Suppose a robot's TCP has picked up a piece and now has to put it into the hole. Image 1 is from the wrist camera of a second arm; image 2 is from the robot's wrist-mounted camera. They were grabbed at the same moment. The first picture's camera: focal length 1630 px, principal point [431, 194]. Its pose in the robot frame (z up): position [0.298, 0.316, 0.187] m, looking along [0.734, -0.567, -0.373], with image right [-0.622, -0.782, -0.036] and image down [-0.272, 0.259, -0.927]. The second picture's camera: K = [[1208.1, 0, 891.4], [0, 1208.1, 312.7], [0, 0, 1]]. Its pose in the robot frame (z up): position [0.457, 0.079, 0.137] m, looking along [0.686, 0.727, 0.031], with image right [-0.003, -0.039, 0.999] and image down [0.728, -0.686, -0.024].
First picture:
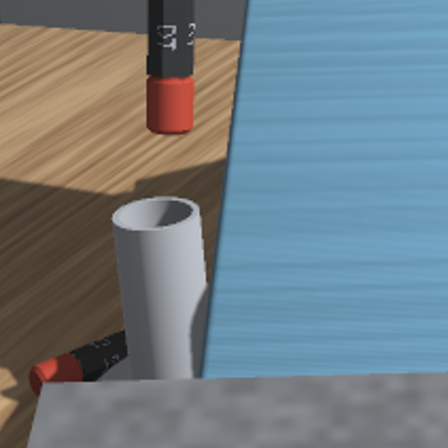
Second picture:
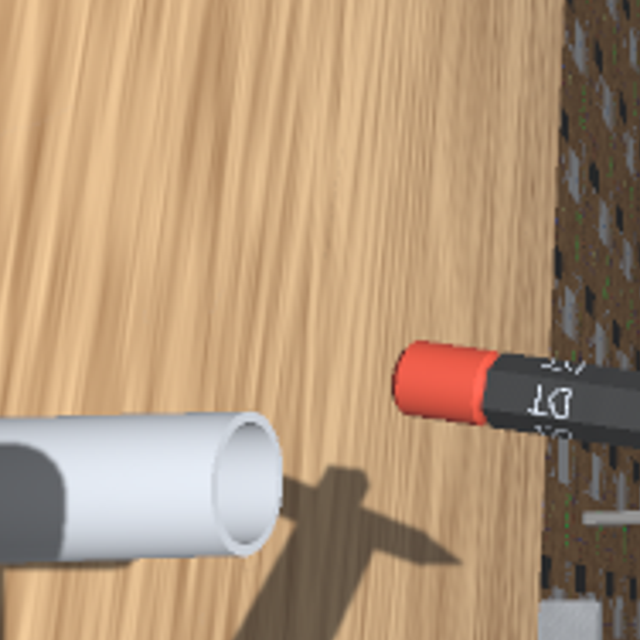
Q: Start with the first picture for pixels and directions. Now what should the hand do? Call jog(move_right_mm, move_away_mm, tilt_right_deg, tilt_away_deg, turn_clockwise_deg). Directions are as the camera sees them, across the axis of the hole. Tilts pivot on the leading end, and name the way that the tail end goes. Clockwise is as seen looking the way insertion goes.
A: jog(-4.3, 14.5, -6, -8, 0)
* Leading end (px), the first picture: [169, 131]
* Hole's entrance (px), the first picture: [155, 213]
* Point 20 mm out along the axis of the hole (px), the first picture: [145, 119]
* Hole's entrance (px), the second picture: [249, 483]
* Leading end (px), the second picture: [404, 376]
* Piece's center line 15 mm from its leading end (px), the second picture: [531, 394]
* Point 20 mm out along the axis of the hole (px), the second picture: [415, 478]
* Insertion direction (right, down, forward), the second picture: [-1.00, 0.02, -0.03]
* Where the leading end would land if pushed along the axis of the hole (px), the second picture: [211, 381]
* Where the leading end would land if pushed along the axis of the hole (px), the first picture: [180, 239]

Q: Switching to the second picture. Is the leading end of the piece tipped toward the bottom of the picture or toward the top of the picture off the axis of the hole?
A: Up

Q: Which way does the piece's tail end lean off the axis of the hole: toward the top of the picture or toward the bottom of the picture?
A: Down
